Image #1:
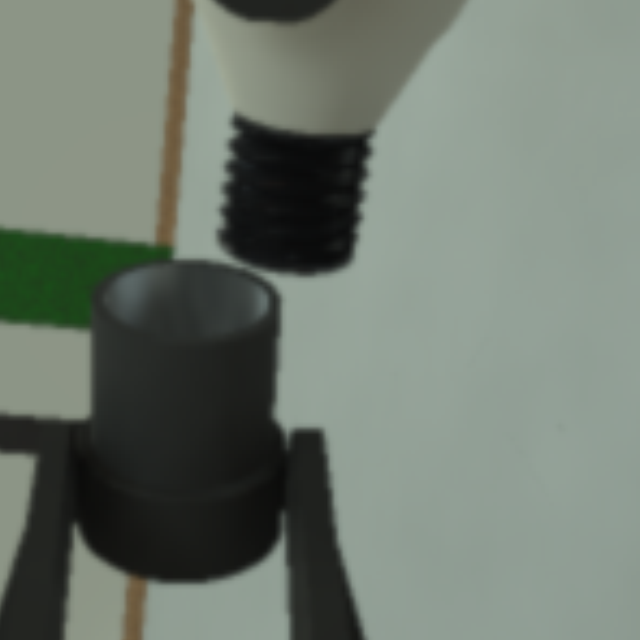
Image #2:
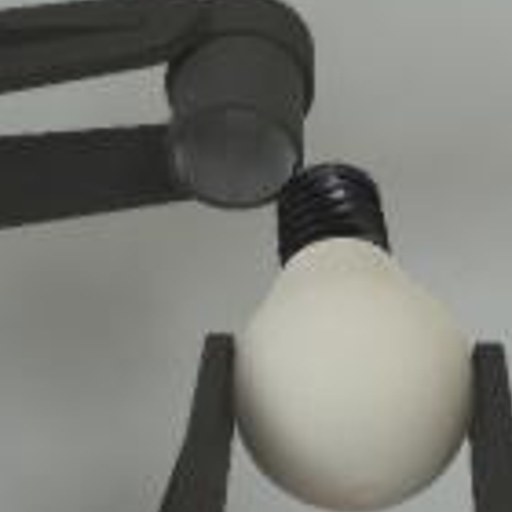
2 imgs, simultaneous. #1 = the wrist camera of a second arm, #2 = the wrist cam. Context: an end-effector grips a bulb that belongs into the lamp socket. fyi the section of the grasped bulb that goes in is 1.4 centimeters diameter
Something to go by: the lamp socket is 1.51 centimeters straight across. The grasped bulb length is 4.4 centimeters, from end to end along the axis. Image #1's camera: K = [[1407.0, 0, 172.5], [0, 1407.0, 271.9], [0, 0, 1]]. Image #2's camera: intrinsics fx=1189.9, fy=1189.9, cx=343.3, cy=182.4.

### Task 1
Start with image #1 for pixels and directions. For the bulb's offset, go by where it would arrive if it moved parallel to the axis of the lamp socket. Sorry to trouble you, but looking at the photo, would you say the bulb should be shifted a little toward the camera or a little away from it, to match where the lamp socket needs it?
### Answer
toward
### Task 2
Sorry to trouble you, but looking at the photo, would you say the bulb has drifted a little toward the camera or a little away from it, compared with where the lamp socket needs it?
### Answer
away
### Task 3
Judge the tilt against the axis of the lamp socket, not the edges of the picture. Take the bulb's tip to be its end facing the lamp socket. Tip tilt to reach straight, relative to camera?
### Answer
3.4° away from the camera.
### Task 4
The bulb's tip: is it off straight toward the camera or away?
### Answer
Toward, by 3.4°.
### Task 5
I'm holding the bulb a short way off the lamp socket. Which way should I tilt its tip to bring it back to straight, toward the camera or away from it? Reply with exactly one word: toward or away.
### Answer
away
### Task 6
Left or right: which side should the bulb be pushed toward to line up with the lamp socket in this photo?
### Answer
left
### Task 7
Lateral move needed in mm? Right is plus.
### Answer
-9.1 mm
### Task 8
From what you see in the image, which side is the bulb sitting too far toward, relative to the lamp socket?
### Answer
The right
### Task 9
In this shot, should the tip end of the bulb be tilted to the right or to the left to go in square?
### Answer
It should be tilted to the right.
